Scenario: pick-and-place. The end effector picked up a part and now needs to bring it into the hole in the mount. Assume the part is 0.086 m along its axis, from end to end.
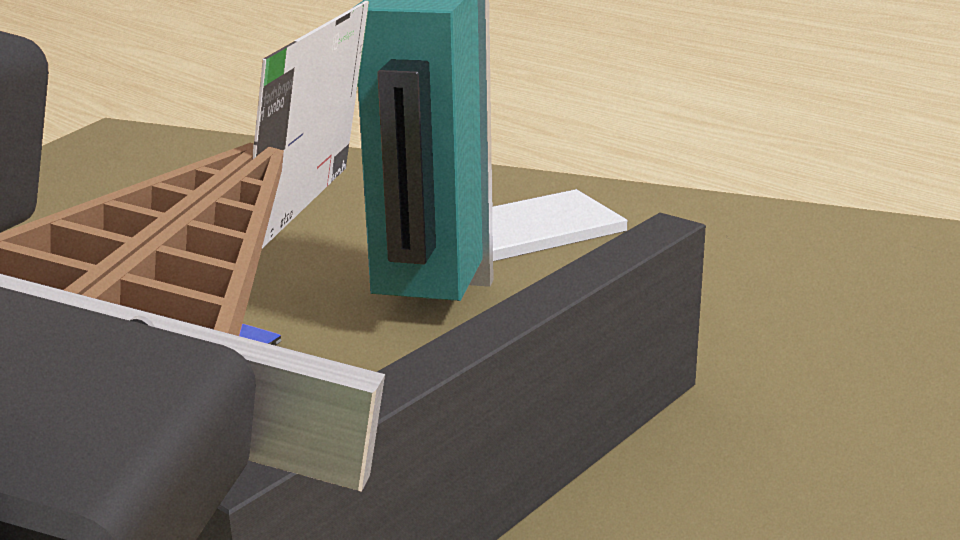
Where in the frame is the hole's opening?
(402, 170)
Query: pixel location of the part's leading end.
(356, 86)
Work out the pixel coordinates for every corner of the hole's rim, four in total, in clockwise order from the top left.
(393, 87), (402, 87), (410, 249), (401, 249)
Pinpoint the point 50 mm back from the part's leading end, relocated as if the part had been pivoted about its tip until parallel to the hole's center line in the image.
(300, 137)
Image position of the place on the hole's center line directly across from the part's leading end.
(394, 180)
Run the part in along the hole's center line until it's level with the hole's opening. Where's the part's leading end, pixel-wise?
(364, 78)
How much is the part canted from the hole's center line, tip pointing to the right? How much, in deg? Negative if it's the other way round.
-1
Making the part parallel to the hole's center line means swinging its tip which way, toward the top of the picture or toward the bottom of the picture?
Up
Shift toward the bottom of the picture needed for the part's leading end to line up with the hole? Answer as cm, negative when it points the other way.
+3.02
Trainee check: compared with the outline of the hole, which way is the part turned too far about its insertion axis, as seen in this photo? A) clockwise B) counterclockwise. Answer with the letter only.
A
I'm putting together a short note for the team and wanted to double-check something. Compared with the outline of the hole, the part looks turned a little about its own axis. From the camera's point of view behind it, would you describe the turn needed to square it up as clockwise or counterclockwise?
Counterclockwise
